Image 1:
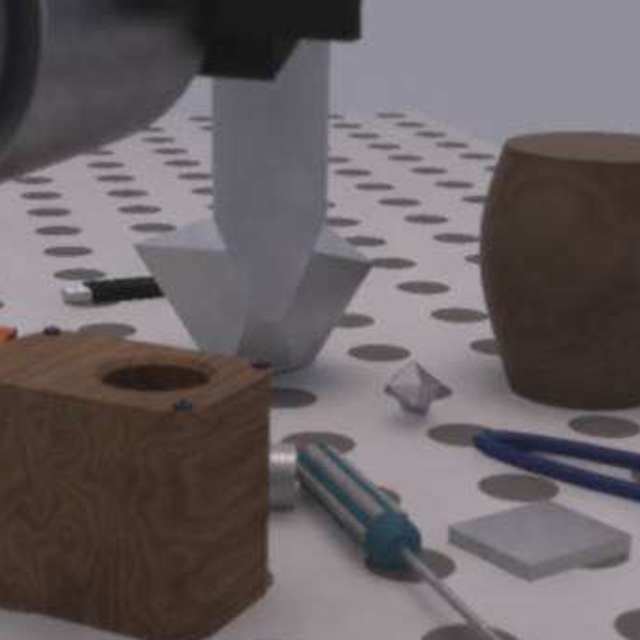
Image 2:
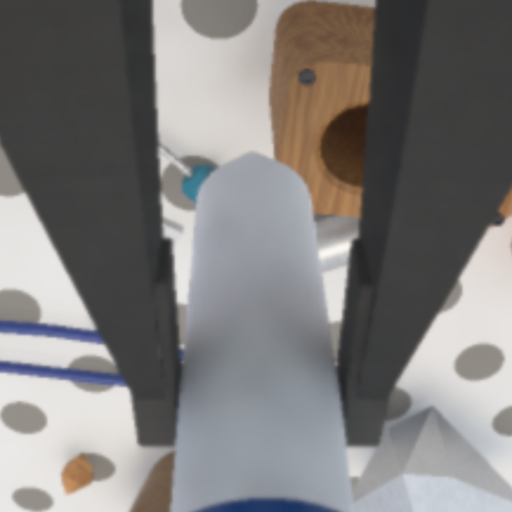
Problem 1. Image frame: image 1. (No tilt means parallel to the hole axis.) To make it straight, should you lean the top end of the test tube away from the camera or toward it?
away

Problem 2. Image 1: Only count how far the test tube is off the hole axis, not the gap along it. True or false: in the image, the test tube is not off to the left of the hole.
True

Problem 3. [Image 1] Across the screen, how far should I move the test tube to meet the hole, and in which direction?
30.2 mm to the left

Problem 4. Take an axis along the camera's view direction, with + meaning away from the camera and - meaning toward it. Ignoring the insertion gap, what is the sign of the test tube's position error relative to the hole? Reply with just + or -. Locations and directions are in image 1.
-

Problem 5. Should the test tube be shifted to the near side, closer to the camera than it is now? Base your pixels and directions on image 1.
No
